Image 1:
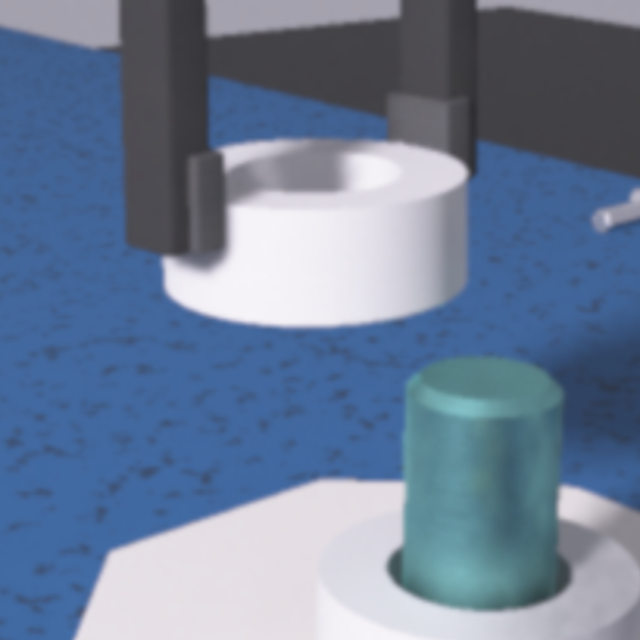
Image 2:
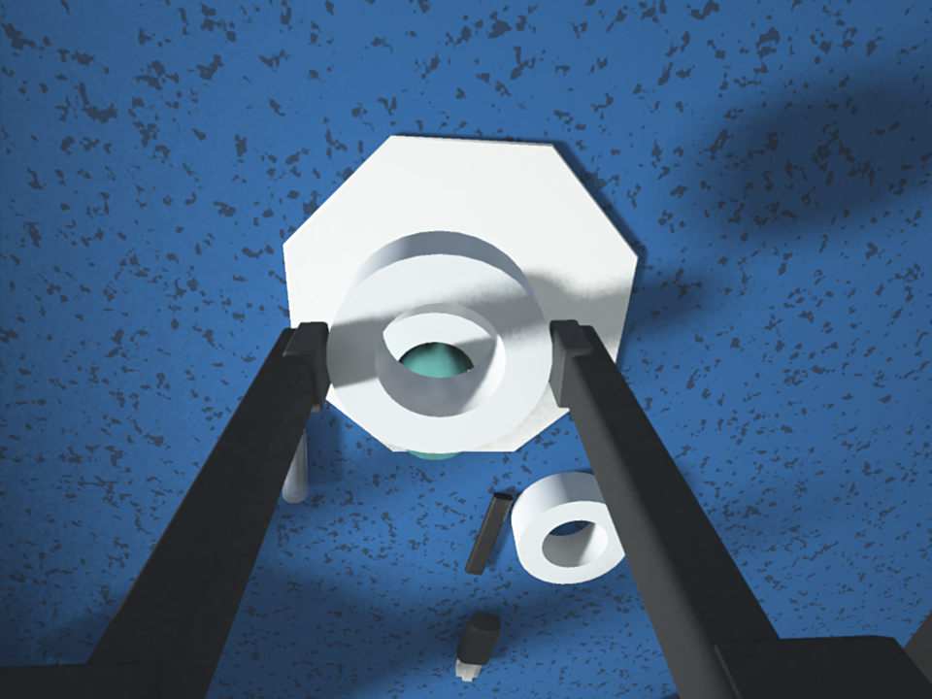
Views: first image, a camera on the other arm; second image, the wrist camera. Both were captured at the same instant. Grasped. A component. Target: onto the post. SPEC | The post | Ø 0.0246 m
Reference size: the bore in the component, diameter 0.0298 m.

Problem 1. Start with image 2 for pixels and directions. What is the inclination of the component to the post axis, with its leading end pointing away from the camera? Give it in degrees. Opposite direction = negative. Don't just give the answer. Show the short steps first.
If it were straight, the component would be seen about 26° from end-on
It's seen about 25° from end-on
Its rear end leans 26 - 25 = 1° closer to the camera, so its leading end points farther from the camera
Final answer: 1

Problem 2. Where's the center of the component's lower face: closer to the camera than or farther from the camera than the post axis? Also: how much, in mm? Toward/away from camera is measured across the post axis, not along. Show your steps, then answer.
Image 2: leading end at (440, 328), post at (436, 432)
Image 1: leading end at (316, 279), post at (484, 377)
Let g be the gap along the axis, d the offset away from image 2's camera, and s the offset to the right in image 2
s ≈ 2.5 mm
In image 2 it looks -26.8 mm out along the axis: 0.6 g + 0.8 d - 0.01 s = -26.8
In image 1 it looks 15.5 mm out along the axis: 0.94 g - 0.2 d + 0.26 s = 15.5
Solving: g = 7.5 mm, d = -39.1 mm
Final answer: Closer, 39.1 mm
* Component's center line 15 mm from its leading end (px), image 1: (315, 194)
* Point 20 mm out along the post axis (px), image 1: (488, 254)
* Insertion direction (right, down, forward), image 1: [-0.02, 0.99, 0.14]
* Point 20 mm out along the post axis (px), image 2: (438, 477)
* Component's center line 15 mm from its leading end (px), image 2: (440, 355)
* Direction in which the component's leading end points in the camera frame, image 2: [-0.05, -0.46, 0.89]
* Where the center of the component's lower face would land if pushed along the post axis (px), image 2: (439, 316)
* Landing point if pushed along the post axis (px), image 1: (315, 320)

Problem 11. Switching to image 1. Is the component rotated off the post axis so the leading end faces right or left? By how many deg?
Right, 2°

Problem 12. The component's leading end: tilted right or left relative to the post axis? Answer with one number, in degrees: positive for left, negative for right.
-2
